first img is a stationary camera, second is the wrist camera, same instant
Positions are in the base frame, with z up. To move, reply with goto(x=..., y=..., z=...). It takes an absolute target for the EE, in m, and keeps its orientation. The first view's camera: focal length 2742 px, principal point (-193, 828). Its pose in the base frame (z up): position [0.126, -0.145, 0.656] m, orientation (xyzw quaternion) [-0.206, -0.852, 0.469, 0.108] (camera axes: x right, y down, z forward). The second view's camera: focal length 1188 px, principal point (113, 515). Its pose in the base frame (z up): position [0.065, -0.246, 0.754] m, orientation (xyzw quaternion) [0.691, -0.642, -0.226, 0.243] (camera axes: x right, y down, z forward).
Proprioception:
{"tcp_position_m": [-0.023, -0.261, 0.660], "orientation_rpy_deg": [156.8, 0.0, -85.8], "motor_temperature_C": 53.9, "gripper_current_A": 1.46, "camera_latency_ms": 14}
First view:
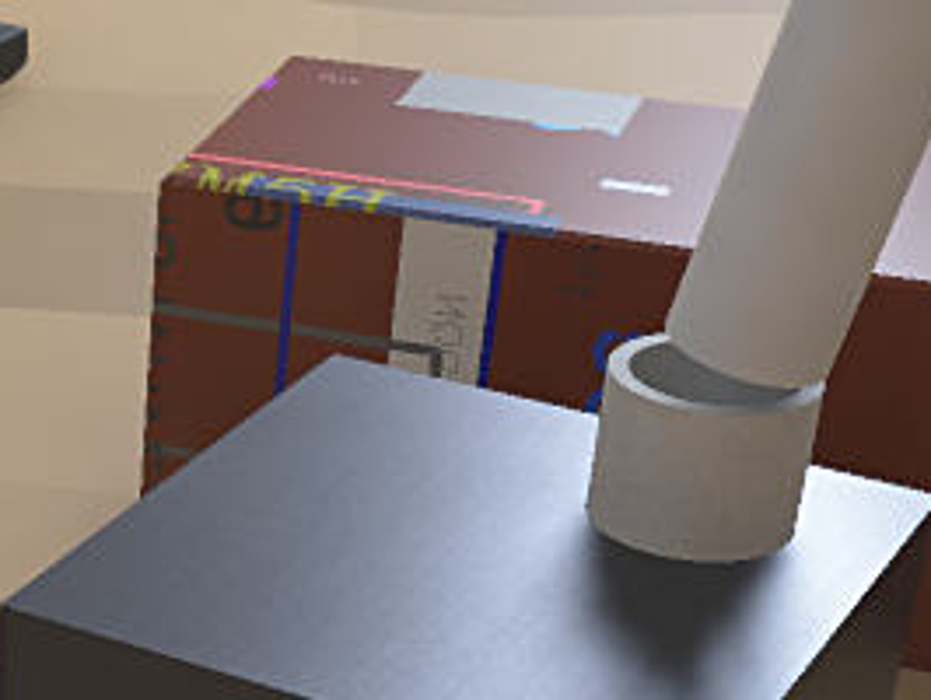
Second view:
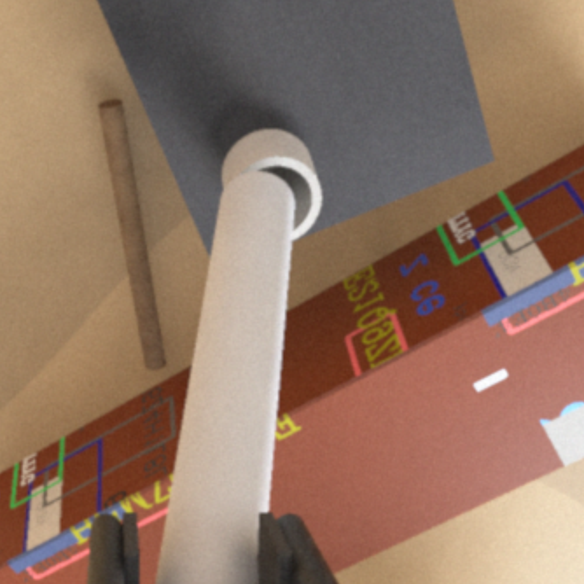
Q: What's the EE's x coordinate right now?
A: -0.023 m
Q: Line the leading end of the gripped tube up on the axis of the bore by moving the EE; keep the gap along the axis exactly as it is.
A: goto(x=-0.024, y=-0.264, z=0.660)
